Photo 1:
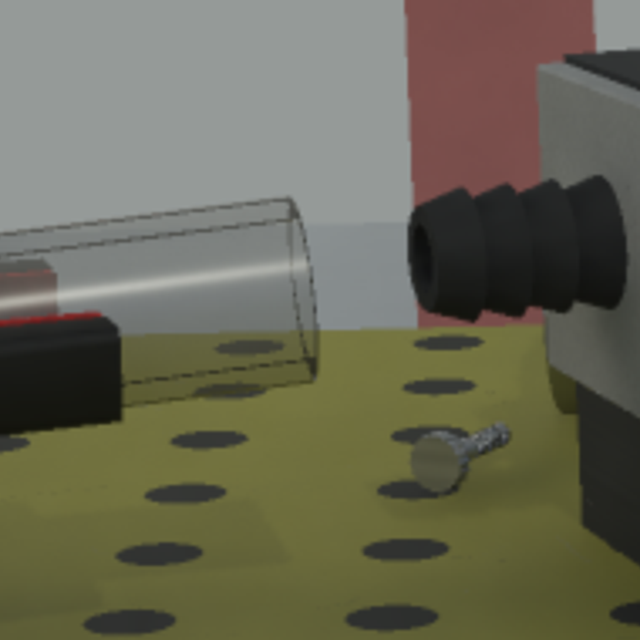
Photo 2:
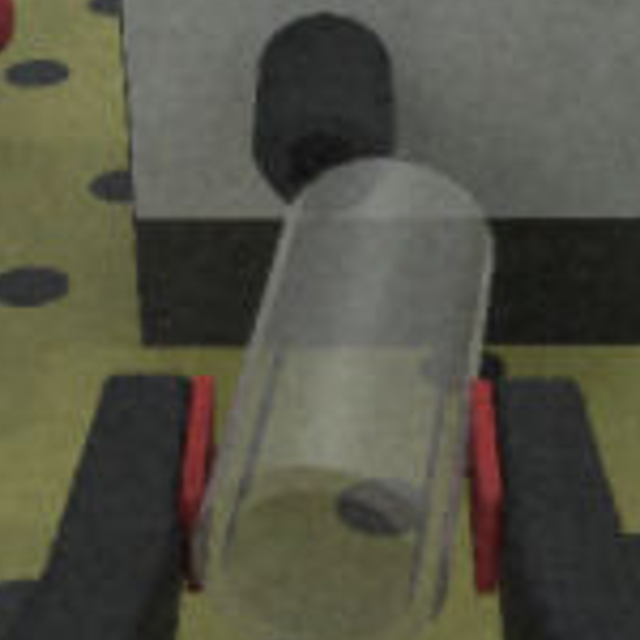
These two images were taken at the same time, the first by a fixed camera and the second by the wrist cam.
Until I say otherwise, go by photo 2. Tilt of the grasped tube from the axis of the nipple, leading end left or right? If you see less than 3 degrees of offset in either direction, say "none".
Right

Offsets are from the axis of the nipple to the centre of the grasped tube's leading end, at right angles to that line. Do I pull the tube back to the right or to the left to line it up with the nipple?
left

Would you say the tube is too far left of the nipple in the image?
No

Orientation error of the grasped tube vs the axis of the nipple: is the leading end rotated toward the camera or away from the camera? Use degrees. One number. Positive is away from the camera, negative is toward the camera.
-4

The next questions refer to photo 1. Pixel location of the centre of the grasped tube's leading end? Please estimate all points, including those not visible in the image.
x=303, y=288

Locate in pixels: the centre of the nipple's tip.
x=422, y=258

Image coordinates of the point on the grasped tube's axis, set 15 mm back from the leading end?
x=167, y=306

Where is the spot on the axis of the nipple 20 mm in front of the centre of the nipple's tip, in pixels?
x=249, y=274

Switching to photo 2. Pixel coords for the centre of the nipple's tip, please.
x=322, y=165

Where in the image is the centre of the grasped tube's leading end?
x=388, y=247

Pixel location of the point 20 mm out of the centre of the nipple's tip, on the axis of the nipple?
x=320, y=263

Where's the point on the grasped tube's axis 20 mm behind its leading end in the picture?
x=361, y=371

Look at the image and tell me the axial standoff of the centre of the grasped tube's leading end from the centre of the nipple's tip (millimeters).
16

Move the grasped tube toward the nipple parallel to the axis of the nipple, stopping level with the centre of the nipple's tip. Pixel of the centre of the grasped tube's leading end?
x=386, y=172

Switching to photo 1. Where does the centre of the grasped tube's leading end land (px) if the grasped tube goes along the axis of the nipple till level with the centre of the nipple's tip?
x=440, y=276
